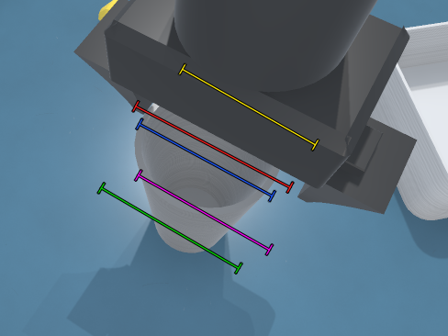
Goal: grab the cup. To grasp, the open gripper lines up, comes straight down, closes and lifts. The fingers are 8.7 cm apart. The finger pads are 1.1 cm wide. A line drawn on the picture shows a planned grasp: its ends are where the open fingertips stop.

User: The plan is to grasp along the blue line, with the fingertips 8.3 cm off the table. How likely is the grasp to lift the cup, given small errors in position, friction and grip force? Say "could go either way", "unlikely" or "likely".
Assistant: likely
